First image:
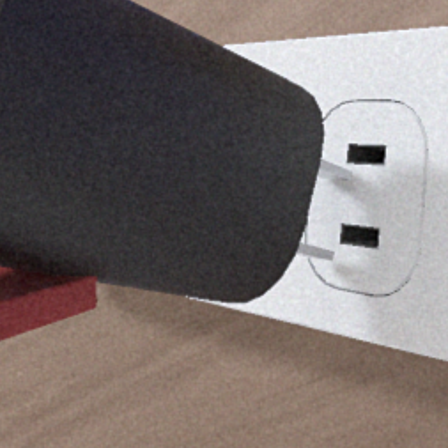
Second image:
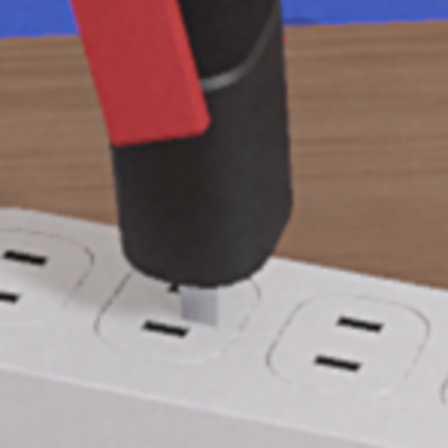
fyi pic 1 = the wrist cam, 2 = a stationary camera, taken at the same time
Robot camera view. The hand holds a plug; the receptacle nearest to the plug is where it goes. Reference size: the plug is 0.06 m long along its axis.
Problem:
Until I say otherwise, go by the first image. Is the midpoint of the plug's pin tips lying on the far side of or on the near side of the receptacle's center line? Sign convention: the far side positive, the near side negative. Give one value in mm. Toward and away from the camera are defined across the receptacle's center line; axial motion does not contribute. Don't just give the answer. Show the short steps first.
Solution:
The first image: leading end at [330, 214], receptacle at [362, 195]
The second image: leading end at [213, 297], receptacle at [178, 309]
Let g be the gap along the axis, d the offset away from the first image's camera, and s the offset downward in the first image
s ≈ 3.3 mm
In the first image it looks 4.9 mm out along the axis: 0.66 g + 0.75 d - 0.02 s = 4.9
In the second image it looks 2.1 mm out along the axis: 0.84 g - 0.16 d + 0.52 s = 2.1
Solving: g = 1.5 mm, d = 5.3 mm
Answer: 5.3
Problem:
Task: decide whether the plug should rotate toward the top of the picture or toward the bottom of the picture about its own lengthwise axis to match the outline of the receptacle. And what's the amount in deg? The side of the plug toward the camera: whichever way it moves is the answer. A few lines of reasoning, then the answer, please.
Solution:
Across its leading end, its midline runs from [319, 259] to [340, 171]
Matched to the receptacle, that would run from [319, 259] to [340, 171]
So it's rolled about 0°
Answer: 0°
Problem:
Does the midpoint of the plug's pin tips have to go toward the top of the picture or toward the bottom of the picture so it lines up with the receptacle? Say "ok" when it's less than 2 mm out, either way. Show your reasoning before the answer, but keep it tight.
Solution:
Leading end at [330, 214], receptacle at [362, 195]
Gap along the axis ≈ 1.5 mm
Pushed straight in, it lands at [336, 214]
Its miss has a component of 20.8 px toward the bottom of the picture
Scale that way ≈ 6.37 px/mm
Offset = 20.8 / 6.37 = 3.3 mm
Answer: Up
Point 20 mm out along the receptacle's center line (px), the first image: [264, 189]
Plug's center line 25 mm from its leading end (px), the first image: [203, 173]
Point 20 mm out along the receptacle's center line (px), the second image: [177, 208]
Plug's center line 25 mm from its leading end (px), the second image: [204, 187]
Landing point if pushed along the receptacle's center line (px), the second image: [213, 305]
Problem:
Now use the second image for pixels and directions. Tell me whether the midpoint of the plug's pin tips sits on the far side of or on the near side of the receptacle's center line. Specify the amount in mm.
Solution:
1.5 mm to the far side
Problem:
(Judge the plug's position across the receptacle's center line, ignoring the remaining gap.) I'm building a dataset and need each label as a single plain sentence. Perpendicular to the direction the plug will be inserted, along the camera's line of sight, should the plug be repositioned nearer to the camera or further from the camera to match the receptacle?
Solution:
It should be repositioned nearer to the camera.
